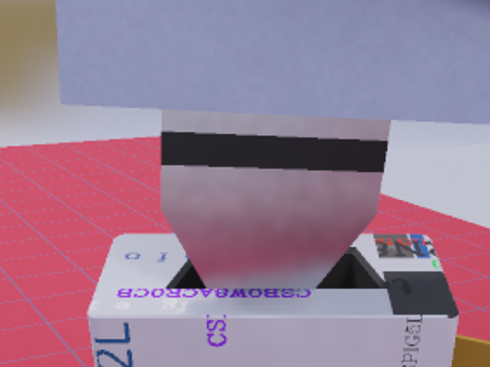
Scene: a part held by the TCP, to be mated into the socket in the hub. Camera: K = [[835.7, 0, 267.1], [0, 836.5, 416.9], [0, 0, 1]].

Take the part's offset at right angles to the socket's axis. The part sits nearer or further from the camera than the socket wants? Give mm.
Nearer, 7.3 mm.
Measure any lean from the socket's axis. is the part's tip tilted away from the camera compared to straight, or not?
no
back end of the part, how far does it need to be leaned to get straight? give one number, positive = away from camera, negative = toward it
-4°
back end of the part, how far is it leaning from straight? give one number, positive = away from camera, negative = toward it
+4°
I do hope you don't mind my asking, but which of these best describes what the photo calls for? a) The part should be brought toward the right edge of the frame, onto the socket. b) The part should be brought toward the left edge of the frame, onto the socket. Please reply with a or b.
a
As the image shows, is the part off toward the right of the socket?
No
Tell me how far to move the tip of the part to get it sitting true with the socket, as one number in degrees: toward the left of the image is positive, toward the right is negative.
-5°
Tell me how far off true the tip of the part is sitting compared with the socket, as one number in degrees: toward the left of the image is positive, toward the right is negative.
5°
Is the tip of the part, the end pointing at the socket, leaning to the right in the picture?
No
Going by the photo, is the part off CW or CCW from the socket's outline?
It's off 9° CCW.
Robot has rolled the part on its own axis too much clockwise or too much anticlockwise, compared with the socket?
anticlockwise
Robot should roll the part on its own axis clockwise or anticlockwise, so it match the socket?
clockwise
